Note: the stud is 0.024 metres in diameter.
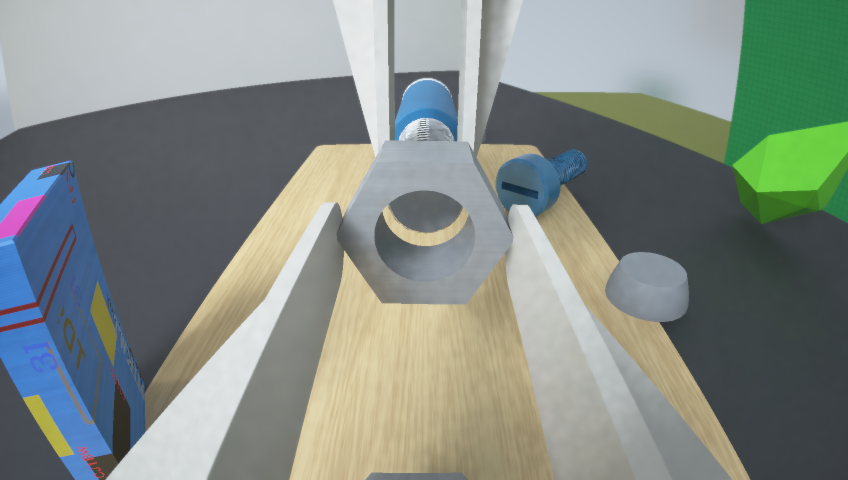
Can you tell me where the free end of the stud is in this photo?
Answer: (425, 198)
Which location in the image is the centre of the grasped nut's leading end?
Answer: (425, 206)
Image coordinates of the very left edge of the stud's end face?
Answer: (389, 198)
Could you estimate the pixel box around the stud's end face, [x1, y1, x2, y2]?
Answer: [389, 163, 462, 232]
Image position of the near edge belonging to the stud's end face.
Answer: (426, 163)
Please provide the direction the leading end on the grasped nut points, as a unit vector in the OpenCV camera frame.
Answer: [0.02, -0.43, 0.90]
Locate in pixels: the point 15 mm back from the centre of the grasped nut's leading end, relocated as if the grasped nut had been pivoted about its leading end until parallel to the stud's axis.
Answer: (425, 228)
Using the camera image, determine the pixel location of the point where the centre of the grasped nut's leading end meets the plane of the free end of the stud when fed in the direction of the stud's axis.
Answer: (425, 198)
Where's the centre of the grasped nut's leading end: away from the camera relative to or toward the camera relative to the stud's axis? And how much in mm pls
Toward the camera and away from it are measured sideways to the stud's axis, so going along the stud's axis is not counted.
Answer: 0 mm
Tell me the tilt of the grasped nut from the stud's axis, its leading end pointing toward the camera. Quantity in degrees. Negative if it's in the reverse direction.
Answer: 0
